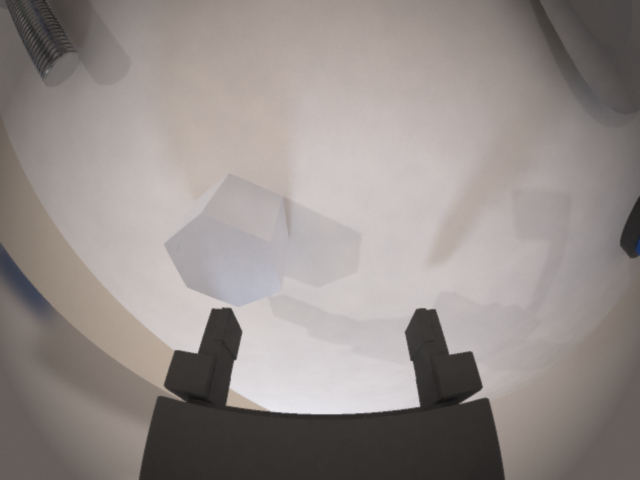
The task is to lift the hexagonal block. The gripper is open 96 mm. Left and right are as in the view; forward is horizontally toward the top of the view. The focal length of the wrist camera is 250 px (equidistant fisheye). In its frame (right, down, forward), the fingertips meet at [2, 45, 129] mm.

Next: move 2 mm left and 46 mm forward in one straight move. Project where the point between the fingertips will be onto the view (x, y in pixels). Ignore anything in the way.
[320, 263]

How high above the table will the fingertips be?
23 mm

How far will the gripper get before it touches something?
About 19 mm
